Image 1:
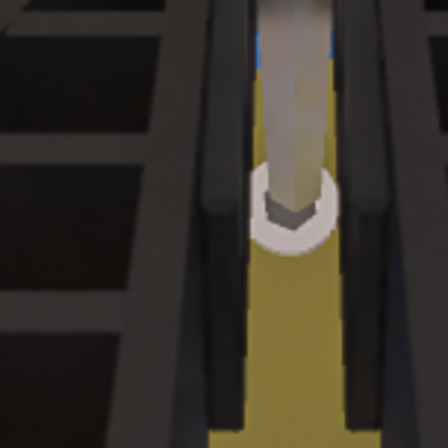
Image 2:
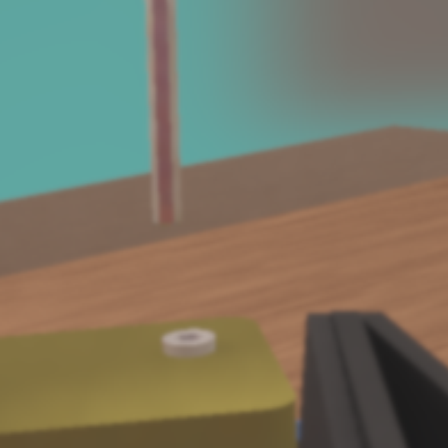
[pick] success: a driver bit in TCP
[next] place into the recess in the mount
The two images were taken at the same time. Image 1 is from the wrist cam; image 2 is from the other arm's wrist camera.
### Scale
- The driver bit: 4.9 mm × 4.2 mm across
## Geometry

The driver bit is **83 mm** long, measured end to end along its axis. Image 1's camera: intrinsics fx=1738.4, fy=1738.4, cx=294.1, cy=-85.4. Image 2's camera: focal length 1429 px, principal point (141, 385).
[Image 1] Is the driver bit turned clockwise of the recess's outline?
Yes.

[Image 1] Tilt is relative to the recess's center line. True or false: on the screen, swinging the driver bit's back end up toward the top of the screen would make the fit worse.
True

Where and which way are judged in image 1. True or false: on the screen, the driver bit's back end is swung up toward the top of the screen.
True

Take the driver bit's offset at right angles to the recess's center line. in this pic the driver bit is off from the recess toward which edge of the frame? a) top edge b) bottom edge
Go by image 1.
b

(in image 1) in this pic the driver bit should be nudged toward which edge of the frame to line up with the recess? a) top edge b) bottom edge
a

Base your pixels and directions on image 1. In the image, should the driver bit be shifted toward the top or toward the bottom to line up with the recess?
Toward the top
